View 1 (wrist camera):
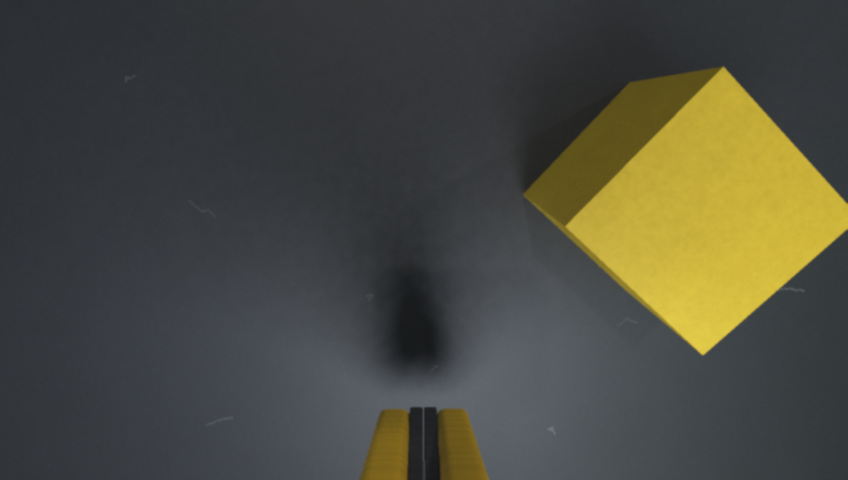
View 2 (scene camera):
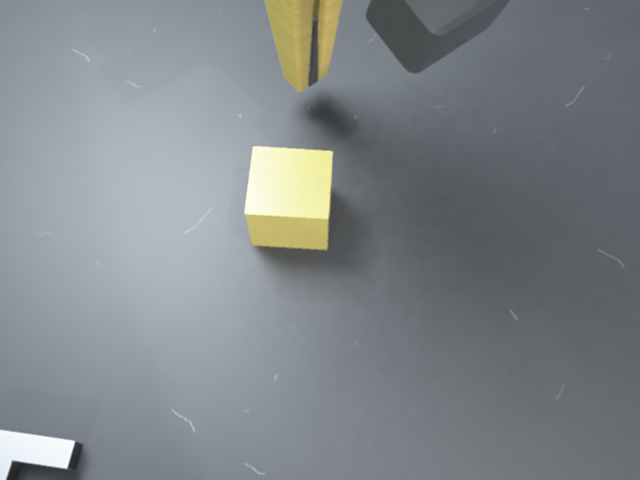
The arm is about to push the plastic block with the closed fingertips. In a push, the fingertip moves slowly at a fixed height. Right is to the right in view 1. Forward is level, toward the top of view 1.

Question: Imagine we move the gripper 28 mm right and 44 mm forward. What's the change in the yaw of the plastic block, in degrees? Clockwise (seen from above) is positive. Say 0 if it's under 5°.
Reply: 27

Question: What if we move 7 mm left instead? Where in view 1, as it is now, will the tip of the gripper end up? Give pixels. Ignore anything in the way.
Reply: (386, 432)
